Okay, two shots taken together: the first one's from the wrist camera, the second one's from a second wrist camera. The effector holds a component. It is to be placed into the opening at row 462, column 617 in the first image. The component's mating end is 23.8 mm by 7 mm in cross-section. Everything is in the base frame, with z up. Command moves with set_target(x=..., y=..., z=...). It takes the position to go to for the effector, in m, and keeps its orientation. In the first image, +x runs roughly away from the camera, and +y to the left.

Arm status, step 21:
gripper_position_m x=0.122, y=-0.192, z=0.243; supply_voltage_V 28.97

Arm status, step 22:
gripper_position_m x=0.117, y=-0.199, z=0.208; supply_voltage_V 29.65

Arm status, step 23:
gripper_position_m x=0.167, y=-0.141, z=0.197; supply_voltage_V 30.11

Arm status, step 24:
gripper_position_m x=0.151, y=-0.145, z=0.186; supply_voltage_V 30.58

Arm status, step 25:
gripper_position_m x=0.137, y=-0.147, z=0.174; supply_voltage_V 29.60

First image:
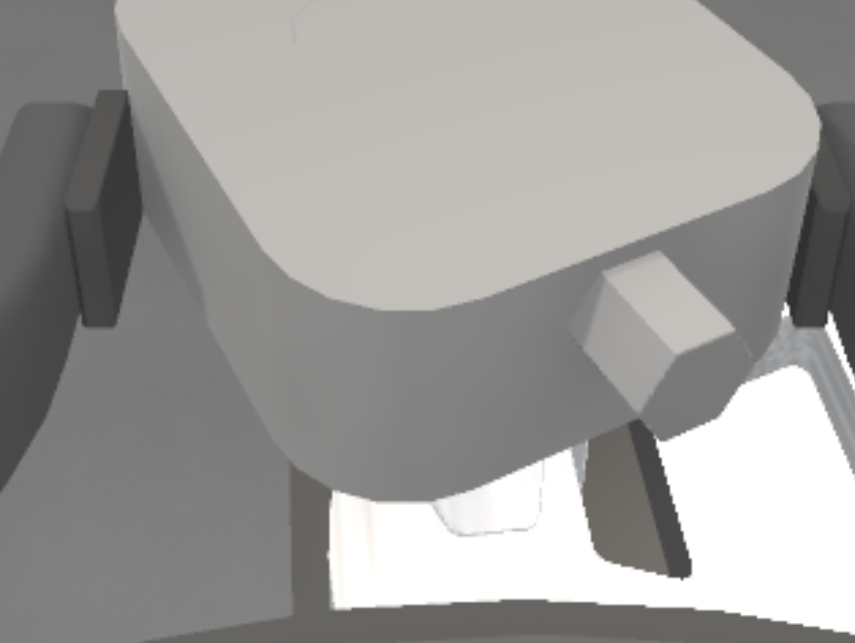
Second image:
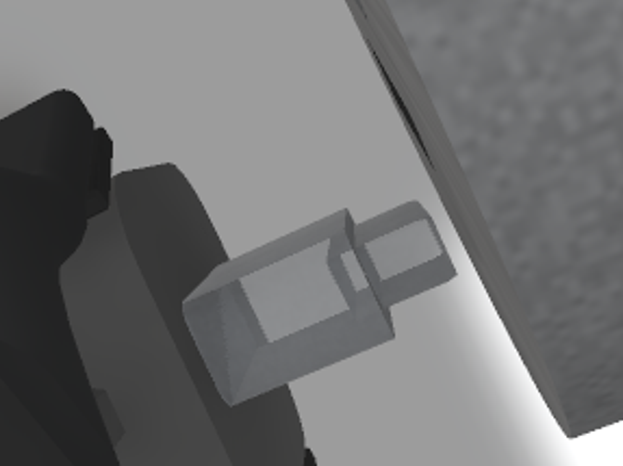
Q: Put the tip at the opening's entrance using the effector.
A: set_target(x=0.139, y=-0.163, z=0.172)
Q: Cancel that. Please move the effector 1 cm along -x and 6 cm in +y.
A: set_target(x=0.127, y=-0.087, z=0.174)
